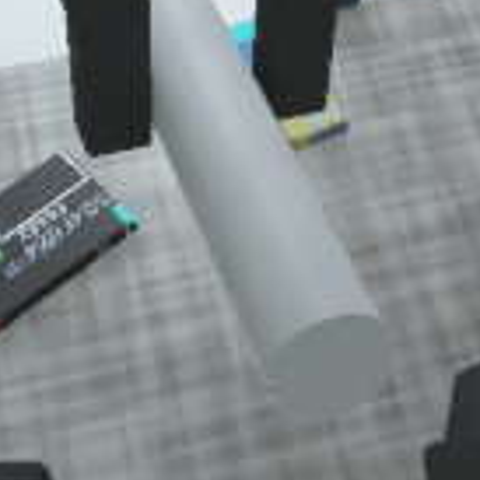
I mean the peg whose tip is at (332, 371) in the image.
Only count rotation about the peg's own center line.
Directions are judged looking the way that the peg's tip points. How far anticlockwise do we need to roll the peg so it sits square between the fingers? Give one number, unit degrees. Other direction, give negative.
15
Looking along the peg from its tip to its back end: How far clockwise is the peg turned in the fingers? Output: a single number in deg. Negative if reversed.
-15
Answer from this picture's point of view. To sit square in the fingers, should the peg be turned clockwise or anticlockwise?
Clockwise
